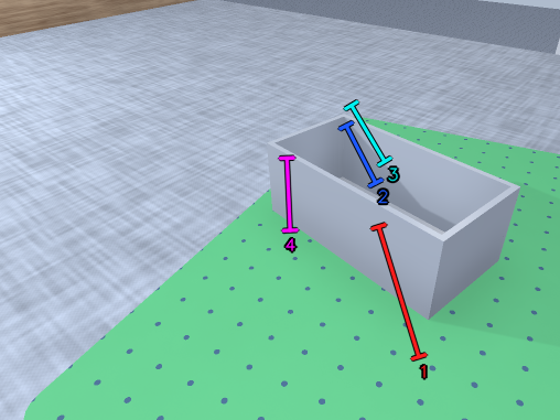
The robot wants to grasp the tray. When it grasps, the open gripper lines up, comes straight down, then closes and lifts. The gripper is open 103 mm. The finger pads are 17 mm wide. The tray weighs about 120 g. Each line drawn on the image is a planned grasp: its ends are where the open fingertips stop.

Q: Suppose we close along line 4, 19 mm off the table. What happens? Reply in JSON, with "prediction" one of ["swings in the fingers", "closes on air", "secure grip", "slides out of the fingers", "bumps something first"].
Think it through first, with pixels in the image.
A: Open fingertips: [286, 158] and [290, 230]
Way in: clear.
The fingers overlap it by 40 mm from their tips.
They meet a corner or a slope.
That's too steep for friction to hold.
Answer: {"prediction": "slides out of the fingers"}
